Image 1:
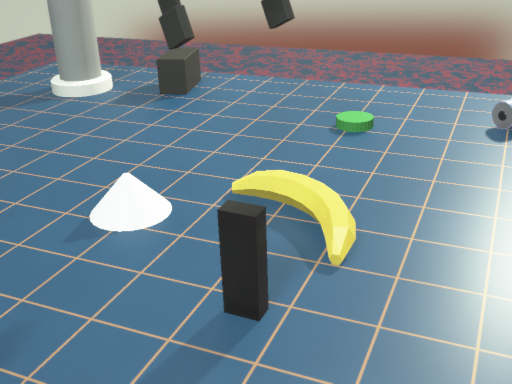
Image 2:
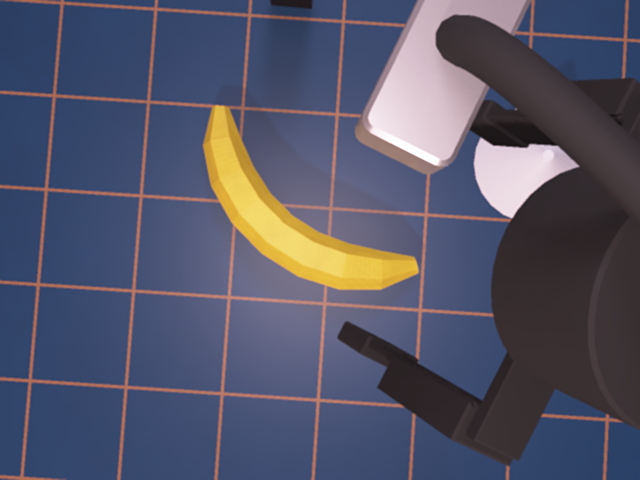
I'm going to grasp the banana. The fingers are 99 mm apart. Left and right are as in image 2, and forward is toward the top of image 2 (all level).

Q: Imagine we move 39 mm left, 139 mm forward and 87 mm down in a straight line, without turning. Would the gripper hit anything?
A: No
